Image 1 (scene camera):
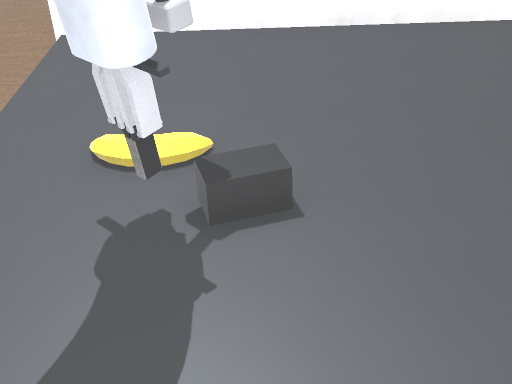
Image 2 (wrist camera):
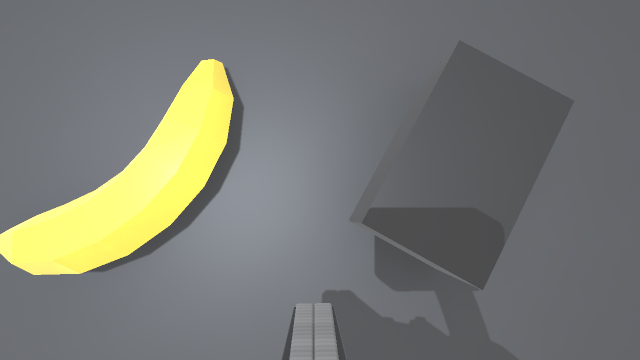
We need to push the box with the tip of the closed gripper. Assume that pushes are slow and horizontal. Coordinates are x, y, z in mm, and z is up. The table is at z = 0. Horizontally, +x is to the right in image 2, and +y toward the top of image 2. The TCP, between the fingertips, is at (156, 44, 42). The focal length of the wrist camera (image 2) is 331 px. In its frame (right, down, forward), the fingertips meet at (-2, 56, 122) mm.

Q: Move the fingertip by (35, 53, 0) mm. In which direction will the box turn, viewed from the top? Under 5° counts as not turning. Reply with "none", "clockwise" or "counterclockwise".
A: clockwise

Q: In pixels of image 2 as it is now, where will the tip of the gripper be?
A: (405, 189)

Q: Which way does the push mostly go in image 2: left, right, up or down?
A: up

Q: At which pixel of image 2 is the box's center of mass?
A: (446, 168)

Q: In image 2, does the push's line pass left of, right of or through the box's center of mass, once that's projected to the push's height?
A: Left of it

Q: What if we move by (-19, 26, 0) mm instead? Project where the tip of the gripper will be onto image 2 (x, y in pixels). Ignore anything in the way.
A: (262, 260)

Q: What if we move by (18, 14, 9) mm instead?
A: (365, 298)

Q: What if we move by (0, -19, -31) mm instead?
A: (313, 350)

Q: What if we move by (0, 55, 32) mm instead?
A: (314, 172)
